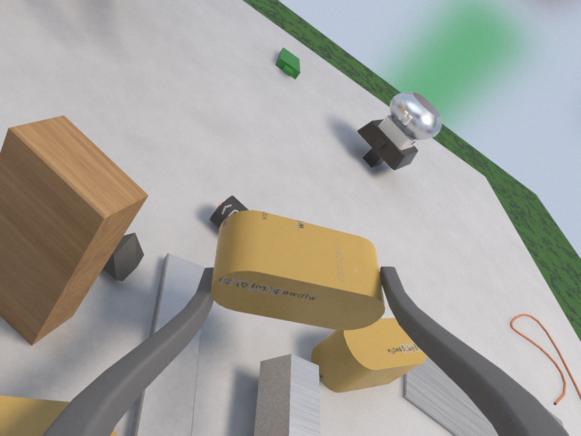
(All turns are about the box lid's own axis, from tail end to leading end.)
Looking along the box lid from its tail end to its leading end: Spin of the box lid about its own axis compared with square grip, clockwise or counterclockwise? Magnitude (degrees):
22° clockwise
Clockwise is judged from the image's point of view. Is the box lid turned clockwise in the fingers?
Yes
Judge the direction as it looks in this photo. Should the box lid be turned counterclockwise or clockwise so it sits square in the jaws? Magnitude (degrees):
22° counterclockwise
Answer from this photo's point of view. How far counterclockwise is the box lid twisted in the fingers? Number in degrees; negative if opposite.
-22
